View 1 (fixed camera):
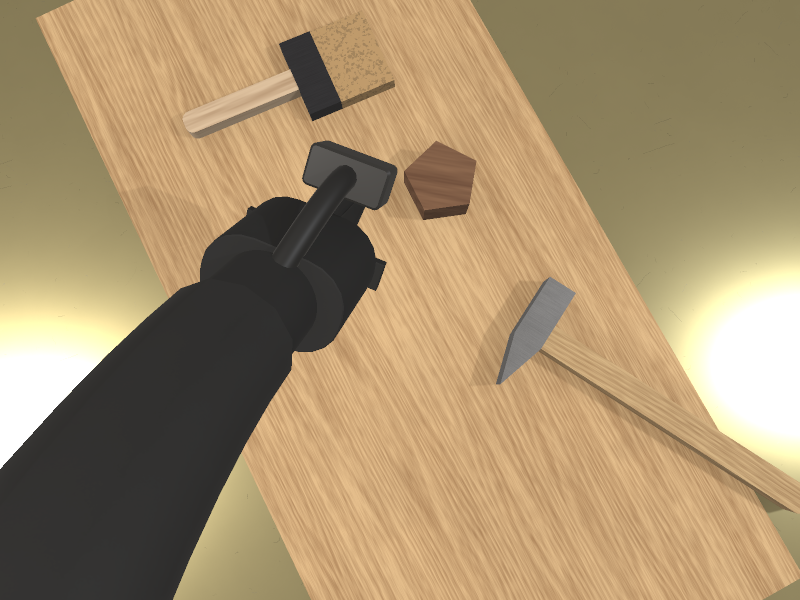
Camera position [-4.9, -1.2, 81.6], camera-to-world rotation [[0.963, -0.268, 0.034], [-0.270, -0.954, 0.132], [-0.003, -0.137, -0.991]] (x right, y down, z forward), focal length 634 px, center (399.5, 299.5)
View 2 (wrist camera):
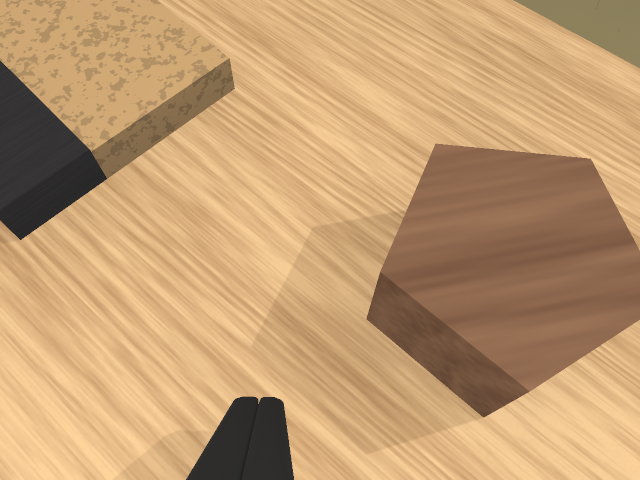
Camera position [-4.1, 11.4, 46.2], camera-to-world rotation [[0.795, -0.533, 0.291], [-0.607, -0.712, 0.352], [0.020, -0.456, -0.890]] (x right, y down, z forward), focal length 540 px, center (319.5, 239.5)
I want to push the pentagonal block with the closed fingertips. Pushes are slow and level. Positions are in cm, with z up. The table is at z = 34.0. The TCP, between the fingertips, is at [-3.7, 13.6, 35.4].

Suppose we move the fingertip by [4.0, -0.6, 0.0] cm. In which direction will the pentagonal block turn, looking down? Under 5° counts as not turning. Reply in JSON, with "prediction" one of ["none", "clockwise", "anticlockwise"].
{"prediction": "none"}
